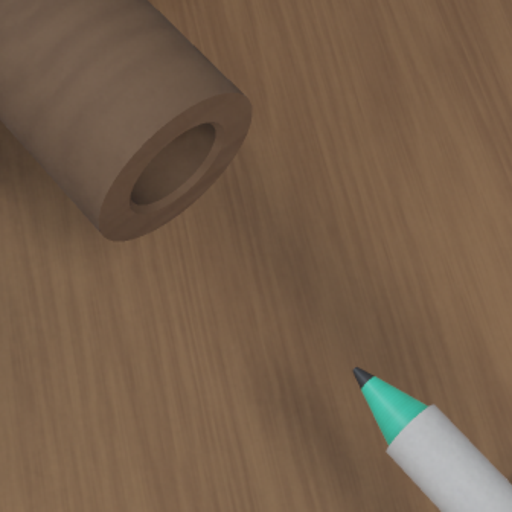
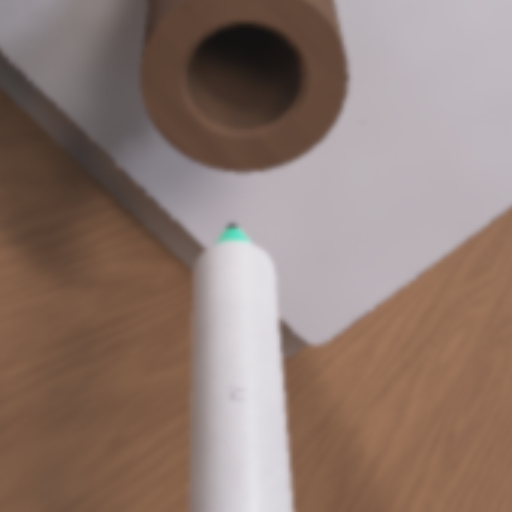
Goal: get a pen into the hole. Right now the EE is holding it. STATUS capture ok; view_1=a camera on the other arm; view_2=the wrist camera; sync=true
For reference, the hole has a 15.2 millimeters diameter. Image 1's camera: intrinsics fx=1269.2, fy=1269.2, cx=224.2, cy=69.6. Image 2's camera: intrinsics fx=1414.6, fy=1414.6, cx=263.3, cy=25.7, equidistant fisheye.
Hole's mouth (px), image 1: [177, 168]
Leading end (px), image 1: [354, 368]
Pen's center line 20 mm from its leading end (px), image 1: [469, 490]
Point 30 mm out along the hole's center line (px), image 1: [326, 325]
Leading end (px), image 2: [232, 226]
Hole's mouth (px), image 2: [244, 80]
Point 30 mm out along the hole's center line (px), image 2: [249, 191]
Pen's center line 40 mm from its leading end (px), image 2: [239, 462]
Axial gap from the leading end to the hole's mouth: 36 mm
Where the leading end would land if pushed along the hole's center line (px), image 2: [229, 87]
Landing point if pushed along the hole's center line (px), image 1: [174, 178]
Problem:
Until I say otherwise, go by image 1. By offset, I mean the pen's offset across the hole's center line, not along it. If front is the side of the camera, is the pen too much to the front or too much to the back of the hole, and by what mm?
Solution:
Too much to the back, 2 mm.
